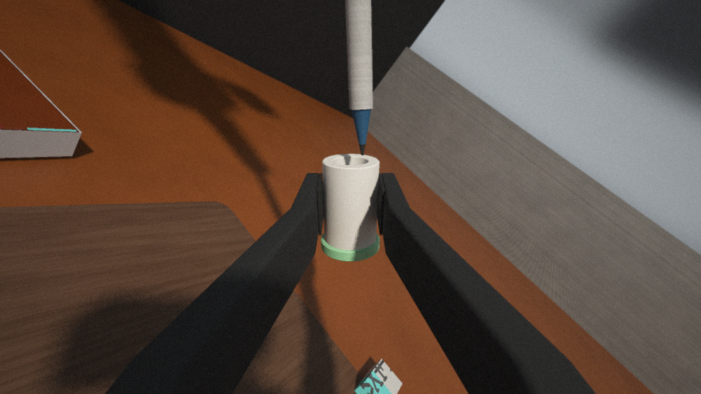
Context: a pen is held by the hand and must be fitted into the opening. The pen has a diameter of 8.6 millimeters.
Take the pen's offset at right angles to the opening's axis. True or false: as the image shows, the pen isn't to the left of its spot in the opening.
True
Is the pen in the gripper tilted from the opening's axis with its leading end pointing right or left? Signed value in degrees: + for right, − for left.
2.8
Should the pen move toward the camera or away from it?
away
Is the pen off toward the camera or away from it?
toward
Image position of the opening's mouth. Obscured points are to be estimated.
[350, 160]
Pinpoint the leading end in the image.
[362, 155]
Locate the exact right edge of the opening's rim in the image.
[368, 160]
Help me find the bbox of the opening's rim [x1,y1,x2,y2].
[333, 156, 368, 165]
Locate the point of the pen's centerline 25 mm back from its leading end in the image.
[360, 87]
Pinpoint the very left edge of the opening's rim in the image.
[333, 160]
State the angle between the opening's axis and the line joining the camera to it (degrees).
75.5
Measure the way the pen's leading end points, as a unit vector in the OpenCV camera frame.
[0.04, 0.94, 0.33]
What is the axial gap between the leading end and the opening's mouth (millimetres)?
3
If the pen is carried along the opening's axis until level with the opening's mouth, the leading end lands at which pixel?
[362, 163]
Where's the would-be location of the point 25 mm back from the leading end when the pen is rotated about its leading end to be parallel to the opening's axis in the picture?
[364, 87]
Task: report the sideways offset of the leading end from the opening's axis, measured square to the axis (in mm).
6
